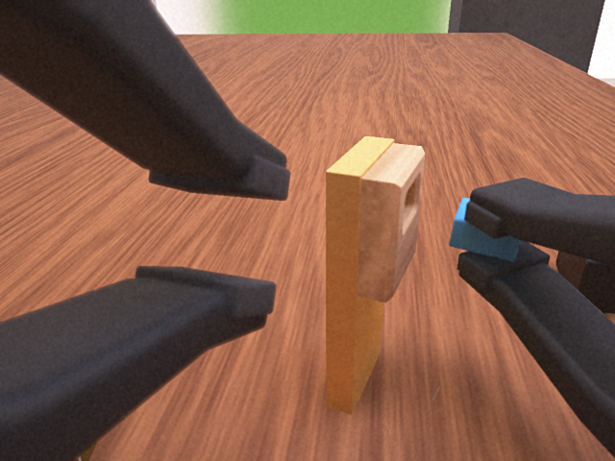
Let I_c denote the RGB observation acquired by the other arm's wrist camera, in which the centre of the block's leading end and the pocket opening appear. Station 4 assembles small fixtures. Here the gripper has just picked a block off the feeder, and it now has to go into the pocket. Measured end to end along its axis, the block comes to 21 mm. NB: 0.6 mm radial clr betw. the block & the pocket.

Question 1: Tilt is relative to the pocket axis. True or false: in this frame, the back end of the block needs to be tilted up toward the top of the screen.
True

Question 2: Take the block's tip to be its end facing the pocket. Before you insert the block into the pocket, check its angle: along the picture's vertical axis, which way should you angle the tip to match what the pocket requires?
Down

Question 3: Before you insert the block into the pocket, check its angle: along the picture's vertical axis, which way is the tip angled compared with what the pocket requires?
Up

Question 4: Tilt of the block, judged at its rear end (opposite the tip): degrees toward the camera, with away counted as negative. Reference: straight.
-2.1°

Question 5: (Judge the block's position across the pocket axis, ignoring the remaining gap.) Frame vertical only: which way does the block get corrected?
Toward the top

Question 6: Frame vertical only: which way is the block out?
Toward the bottom

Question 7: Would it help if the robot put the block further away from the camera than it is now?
No
